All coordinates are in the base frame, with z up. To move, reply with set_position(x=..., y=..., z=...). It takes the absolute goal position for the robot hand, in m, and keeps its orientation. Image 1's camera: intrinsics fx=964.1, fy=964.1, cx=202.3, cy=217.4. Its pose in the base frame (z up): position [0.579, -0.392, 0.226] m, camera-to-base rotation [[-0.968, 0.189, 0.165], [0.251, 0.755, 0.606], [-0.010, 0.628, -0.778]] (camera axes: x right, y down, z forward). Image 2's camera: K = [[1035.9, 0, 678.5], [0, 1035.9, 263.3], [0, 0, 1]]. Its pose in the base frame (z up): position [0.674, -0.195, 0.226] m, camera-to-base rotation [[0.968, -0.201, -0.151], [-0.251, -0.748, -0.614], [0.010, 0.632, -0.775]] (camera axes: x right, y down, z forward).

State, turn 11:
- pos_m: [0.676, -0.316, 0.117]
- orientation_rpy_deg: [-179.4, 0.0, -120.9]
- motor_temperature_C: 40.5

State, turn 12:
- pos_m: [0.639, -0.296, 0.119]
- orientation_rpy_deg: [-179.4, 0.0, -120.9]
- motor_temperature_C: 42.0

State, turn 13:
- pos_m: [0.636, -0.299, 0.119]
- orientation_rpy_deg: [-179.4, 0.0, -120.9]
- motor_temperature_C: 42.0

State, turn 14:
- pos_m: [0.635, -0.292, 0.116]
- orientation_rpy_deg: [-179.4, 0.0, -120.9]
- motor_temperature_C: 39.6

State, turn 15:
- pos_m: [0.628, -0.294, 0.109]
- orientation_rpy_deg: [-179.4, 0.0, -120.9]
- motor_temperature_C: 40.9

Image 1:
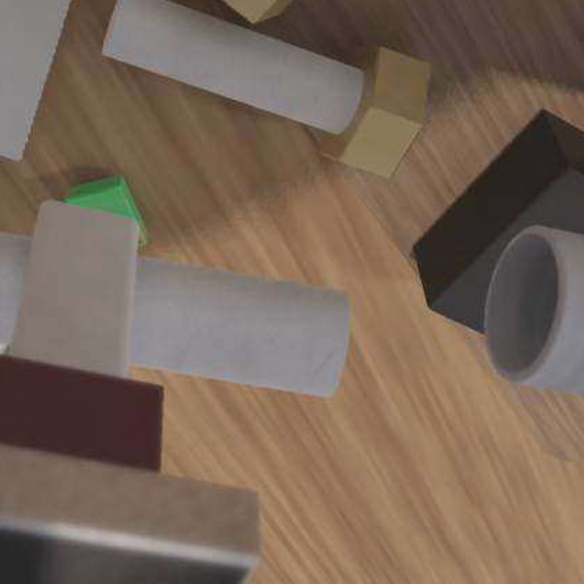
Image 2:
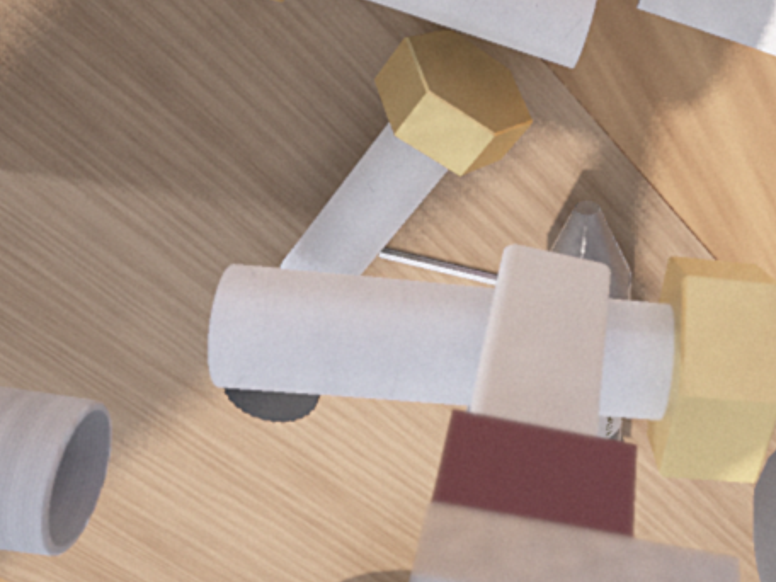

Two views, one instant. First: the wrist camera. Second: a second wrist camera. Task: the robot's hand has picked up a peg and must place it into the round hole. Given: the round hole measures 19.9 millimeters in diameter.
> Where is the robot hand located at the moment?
[0.628, -0.294, 0.109]
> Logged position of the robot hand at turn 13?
[0.636, -0.299, 0.119]
